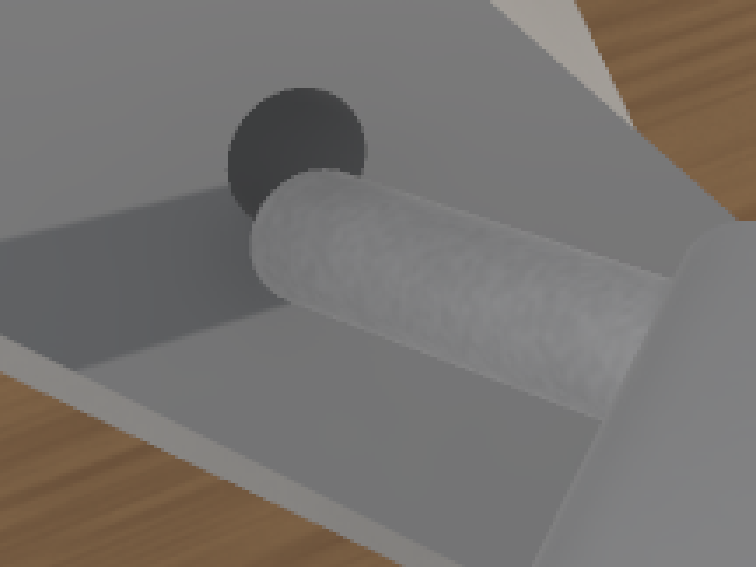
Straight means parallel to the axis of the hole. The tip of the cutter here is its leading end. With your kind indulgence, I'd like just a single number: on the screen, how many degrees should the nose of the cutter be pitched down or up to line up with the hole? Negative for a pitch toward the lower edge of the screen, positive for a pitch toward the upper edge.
+2°
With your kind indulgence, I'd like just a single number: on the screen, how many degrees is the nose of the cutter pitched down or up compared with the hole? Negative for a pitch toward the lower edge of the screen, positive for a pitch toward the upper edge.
-2°
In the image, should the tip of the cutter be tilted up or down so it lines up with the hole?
up
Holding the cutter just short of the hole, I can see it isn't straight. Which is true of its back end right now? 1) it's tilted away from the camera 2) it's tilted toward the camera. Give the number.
2
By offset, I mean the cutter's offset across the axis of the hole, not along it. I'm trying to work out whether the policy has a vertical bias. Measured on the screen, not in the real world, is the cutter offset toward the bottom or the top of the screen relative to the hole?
Bottom
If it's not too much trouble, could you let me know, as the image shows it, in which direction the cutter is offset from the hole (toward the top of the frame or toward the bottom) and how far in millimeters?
Toward the bottom of the frame, 4 mm
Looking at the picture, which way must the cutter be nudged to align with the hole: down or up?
Up
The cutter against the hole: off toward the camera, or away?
away
